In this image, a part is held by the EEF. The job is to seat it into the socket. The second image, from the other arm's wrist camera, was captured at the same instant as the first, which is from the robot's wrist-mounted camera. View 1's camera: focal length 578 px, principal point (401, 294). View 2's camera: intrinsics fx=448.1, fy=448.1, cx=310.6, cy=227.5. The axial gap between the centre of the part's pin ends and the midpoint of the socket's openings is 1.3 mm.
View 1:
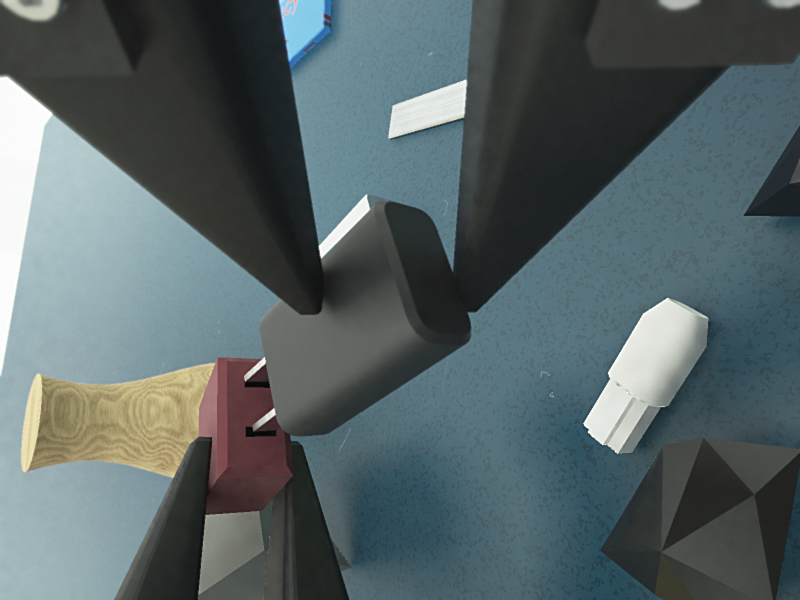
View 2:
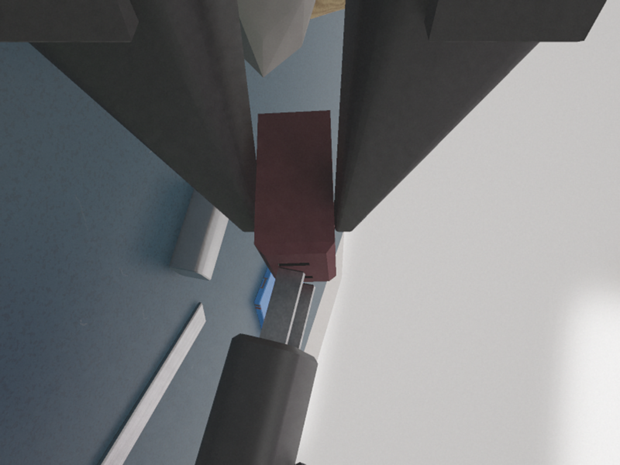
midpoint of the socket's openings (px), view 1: (260, 406)
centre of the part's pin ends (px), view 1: (259, 403)
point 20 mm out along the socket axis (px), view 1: (280, 371)
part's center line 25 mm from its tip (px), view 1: (313, 359)
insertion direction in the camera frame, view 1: [-0.40, 0.53, 0.74]
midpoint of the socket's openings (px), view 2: (296, 271)
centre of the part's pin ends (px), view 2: (298, 276)
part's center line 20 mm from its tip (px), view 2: (277, 357)
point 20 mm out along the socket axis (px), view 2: (296, 354)
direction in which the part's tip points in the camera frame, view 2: [0.24, -0.92, 0.31]
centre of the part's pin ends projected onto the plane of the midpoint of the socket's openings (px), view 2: (298, 271)
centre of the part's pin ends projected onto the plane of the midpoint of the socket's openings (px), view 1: (258, 405)

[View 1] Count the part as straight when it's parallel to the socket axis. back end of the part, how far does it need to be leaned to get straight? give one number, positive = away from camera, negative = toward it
-8°

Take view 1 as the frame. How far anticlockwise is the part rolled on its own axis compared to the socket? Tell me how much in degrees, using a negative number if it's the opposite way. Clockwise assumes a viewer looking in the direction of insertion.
8

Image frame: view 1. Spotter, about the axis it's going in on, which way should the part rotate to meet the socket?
Clockwise

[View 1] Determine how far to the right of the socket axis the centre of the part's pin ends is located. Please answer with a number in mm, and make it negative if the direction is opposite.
-0.5

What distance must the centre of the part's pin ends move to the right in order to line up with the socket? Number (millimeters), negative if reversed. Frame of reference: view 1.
0.5

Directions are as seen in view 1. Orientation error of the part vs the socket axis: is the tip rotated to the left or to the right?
left

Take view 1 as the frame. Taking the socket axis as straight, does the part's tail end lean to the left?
no

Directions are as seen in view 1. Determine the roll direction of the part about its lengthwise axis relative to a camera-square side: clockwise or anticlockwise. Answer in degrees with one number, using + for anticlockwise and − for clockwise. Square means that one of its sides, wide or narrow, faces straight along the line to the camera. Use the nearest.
-33

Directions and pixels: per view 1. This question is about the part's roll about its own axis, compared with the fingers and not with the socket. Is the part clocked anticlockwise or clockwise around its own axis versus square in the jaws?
anticlockwise

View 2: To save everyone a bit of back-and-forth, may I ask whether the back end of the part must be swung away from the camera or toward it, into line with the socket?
Toward

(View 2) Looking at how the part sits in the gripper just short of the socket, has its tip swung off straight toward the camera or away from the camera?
Its tip has swung 2° toward the camera.
